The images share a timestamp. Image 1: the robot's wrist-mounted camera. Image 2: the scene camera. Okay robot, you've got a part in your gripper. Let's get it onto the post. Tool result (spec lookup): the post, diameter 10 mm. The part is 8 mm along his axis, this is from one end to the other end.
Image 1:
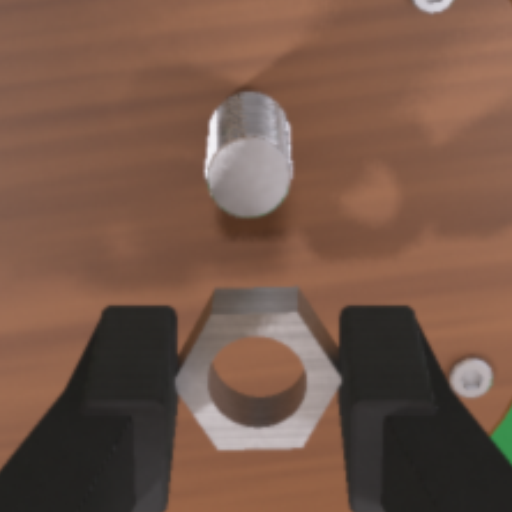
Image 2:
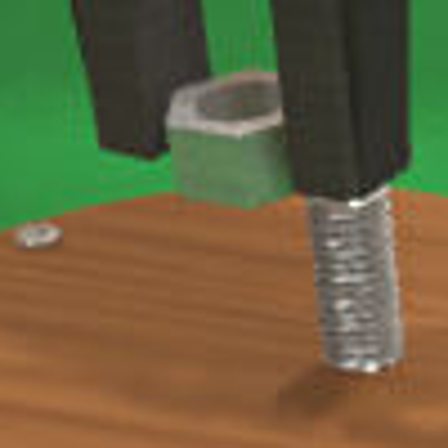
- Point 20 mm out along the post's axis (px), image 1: (247, 233)
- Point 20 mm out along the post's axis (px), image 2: (327, 21)
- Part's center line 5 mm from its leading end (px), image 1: (258, 370)
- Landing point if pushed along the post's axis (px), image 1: (259, 323)
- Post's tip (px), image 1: (248, 178)
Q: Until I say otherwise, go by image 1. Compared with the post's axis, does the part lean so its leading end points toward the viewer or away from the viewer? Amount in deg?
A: 0°
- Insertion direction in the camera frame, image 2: [0.07, 0.80, 0.60]
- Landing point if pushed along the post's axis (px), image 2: (264, 252)
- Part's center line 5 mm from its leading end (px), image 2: (248, 132)
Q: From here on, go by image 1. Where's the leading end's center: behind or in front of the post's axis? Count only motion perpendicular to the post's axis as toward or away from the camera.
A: Behind
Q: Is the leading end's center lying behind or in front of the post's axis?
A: Behind
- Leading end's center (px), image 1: (259, 353)
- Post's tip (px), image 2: (345, 186)
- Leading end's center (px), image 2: (254, 174)
